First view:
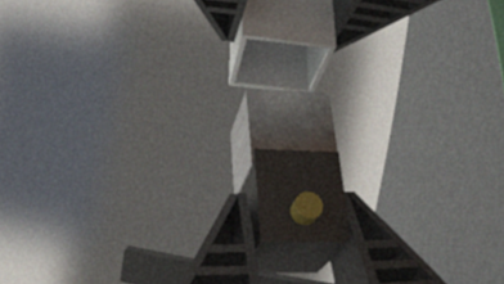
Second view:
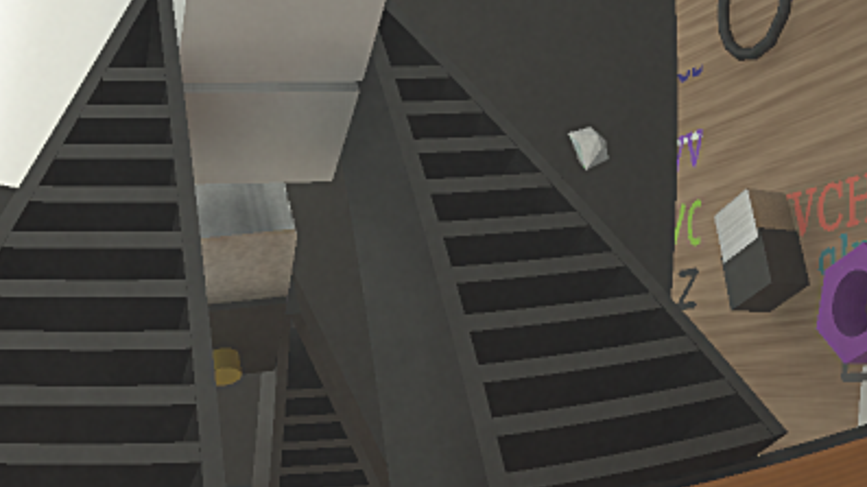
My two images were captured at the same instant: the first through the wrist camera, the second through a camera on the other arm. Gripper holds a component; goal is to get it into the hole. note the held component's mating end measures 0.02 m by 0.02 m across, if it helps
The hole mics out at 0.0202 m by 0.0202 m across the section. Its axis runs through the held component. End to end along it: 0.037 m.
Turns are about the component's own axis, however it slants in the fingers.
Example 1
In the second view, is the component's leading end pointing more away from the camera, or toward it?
toward
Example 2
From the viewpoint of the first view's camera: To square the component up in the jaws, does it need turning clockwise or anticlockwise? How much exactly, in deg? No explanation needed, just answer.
5° anticlockwise
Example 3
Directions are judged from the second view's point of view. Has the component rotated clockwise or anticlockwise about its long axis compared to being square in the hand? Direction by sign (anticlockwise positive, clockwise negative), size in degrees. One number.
5
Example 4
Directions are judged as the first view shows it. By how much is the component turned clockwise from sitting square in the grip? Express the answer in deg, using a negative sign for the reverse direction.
5
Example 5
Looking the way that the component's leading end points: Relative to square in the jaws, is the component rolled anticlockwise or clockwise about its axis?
clockwise
